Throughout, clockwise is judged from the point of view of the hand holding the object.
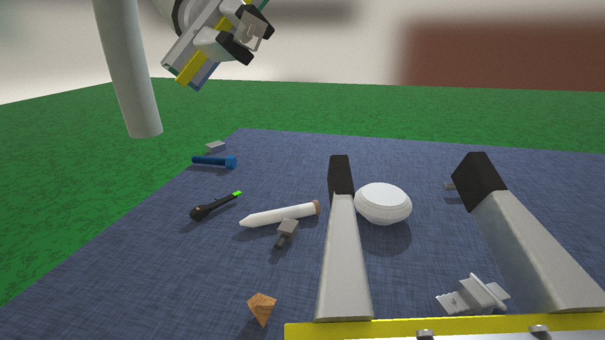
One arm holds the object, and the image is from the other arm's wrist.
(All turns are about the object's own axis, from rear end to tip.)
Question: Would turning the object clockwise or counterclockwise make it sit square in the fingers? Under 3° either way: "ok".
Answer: counterclockwise
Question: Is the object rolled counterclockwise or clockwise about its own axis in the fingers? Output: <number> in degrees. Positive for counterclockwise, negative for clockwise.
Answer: -16
